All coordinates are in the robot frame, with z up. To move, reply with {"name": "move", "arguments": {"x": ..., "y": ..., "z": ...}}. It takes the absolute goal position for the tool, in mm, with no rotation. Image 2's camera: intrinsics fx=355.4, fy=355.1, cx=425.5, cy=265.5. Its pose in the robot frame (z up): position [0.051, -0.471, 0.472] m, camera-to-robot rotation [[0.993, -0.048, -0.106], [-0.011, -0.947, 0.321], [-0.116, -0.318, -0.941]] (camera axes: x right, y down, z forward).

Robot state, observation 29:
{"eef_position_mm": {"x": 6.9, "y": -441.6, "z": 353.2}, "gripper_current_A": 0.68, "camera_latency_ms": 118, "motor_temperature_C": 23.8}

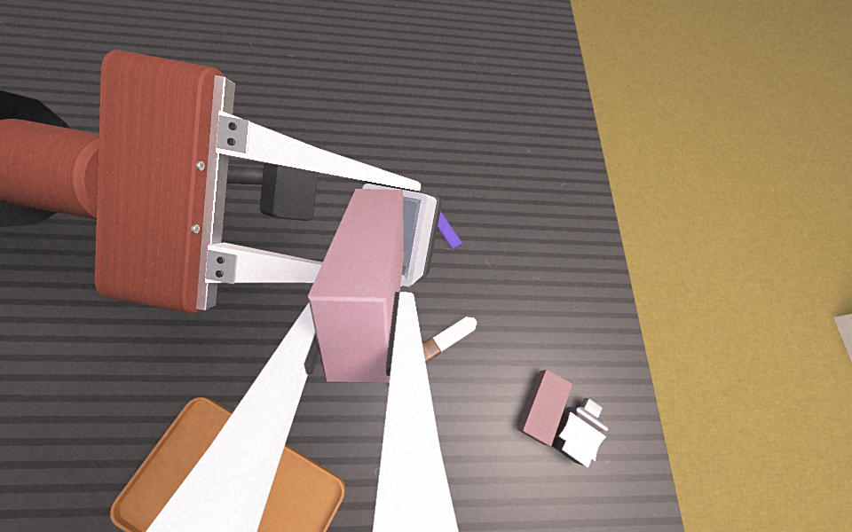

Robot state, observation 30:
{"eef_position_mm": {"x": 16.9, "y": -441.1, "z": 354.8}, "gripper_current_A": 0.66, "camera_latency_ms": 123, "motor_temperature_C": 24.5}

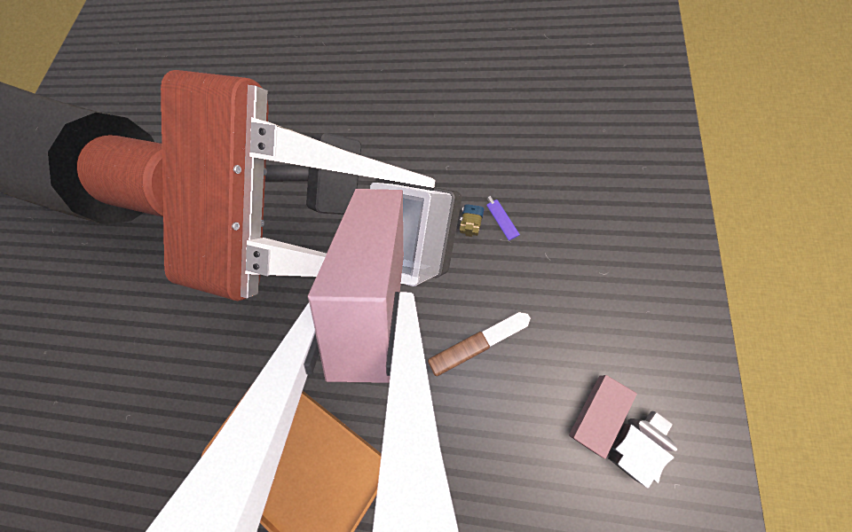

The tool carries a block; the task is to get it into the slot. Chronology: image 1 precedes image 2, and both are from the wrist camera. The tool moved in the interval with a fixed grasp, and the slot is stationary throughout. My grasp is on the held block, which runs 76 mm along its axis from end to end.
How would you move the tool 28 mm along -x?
{"name": "move", "arguments": {"x": -11.1, "y": -441.1, "z": 354.8}}
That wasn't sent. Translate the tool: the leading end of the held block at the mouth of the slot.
{"name": "move", "arguments": {"x": 19.6, "y": -440.7, "z": 340.6}}
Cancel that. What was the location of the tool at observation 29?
{"x": 6.9, "y": -441.6, "z": 353.2}
